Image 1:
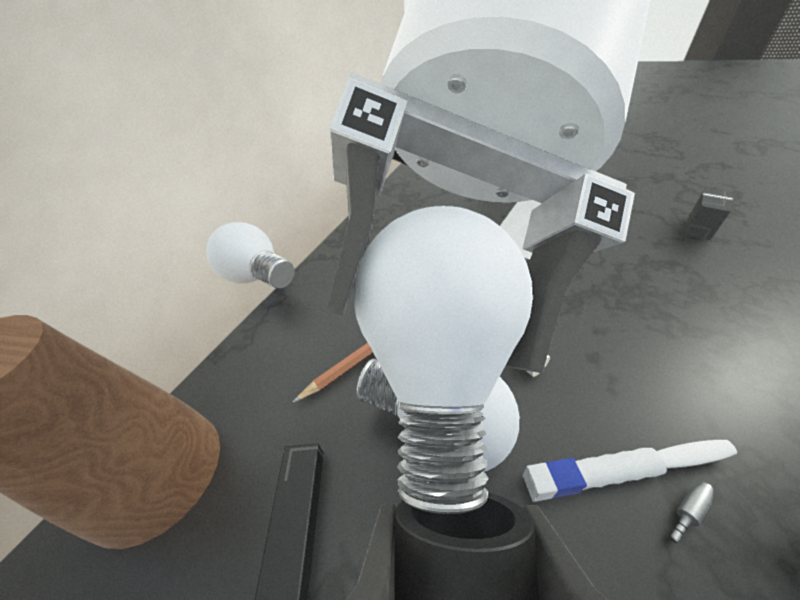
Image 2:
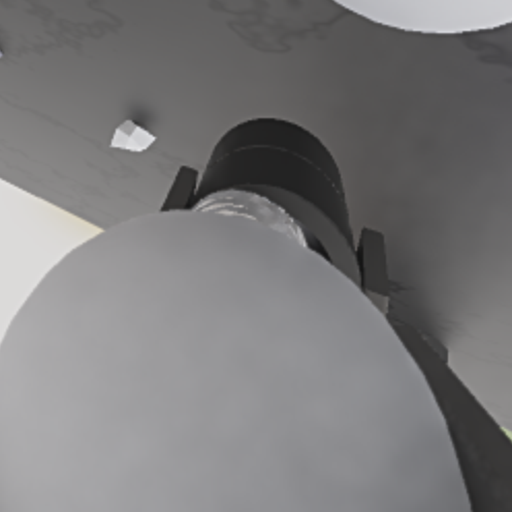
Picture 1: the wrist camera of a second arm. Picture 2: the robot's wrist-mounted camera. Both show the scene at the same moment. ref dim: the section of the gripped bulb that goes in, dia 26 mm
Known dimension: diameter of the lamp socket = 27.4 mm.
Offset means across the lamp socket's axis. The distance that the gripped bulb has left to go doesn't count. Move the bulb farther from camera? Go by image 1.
No
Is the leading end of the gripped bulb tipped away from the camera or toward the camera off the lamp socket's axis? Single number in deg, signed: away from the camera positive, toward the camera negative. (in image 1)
0.0
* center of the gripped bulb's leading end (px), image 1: (442, 495)
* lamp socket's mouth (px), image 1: (462, 512)
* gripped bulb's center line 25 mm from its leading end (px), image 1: (441, 404)
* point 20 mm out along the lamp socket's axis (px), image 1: (460, 433)
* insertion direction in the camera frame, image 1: [-0.01, 0.98, -0.19]
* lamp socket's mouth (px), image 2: (264, 278)
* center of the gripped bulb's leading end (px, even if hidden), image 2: (242, 253)
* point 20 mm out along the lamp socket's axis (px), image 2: (258, 332)
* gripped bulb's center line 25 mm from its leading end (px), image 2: (230, 319)
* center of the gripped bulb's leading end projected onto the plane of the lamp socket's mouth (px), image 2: (243, 248)
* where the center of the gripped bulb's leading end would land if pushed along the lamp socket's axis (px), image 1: (442, 504)
